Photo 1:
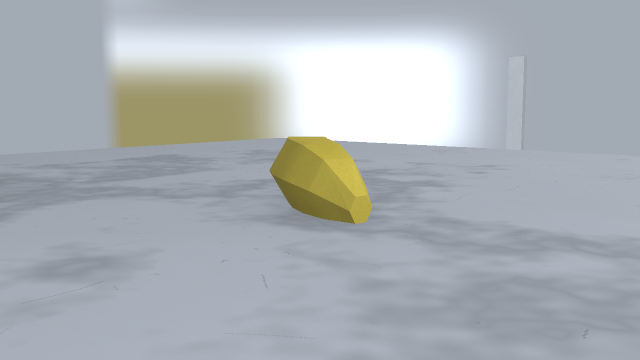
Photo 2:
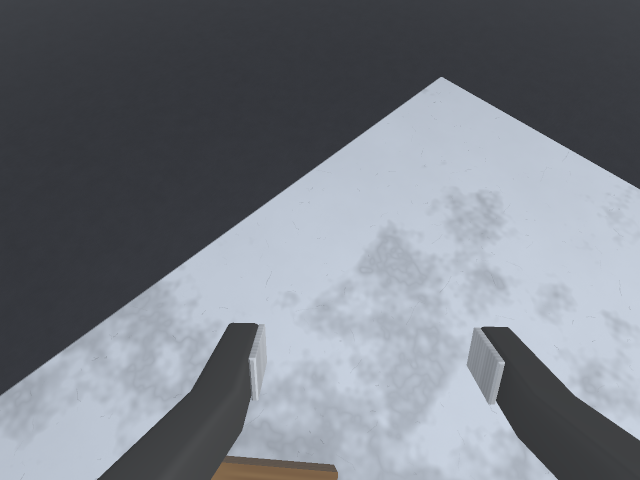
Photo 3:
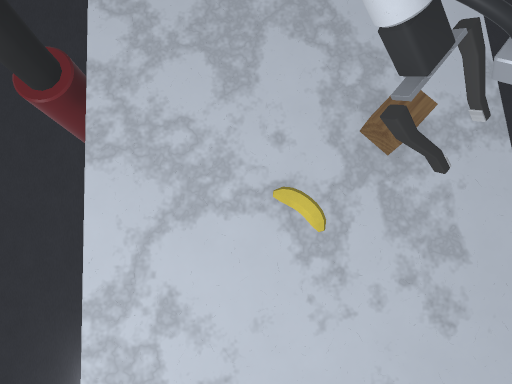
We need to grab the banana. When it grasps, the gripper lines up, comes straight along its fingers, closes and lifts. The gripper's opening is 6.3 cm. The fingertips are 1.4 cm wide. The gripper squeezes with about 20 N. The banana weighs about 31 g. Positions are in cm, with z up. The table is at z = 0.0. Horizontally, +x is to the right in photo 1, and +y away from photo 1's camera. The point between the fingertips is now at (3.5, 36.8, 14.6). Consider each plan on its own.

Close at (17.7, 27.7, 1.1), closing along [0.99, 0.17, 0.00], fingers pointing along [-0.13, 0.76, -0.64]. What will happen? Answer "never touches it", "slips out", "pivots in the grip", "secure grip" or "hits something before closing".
secure grip

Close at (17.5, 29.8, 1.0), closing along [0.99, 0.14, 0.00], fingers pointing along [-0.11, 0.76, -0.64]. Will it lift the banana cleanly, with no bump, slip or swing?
Yes

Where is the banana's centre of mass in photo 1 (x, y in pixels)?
(314, 172)

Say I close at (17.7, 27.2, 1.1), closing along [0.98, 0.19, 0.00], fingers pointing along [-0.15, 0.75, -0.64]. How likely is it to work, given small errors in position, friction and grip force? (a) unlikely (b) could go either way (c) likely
c

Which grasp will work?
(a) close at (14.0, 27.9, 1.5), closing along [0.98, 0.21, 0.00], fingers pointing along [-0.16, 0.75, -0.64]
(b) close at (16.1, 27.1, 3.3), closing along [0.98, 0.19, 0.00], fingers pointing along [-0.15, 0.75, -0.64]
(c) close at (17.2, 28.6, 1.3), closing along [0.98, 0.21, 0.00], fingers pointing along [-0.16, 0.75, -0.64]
(c)

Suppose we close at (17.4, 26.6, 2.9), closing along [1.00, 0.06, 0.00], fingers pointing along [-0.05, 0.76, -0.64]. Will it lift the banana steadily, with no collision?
No.

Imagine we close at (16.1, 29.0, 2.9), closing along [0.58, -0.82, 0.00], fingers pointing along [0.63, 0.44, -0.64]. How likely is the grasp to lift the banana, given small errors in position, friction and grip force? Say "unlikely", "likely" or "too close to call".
unlikely

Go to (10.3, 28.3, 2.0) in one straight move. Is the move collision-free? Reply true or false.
true

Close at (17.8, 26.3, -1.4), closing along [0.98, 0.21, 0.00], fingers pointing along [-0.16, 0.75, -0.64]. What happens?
A finger hits the table on the way in.

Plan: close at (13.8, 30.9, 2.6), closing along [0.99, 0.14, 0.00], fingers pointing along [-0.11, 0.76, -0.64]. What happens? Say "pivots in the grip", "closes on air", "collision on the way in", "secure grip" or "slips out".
collision on the way in
